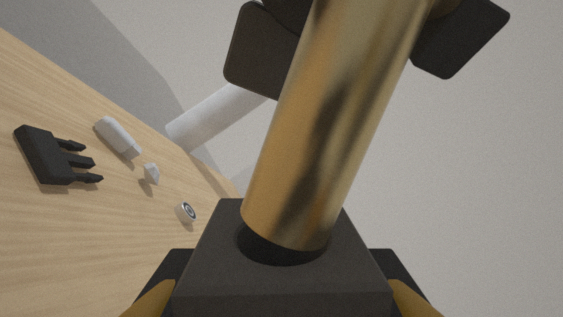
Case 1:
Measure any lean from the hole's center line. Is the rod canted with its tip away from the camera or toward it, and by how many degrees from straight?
Tip toward the camera, 2°
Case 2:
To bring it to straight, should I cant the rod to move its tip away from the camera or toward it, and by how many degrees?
Tip away from the camera, 2°
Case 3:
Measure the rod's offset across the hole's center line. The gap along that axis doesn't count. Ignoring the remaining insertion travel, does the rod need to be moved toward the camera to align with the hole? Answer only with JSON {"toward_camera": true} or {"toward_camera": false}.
{"toward_camera": false}
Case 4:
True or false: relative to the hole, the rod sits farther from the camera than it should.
False
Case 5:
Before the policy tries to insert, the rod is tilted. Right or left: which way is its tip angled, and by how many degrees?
Left, 20 degrees
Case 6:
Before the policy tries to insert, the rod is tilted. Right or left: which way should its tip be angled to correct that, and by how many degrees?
Right, 20 degrees
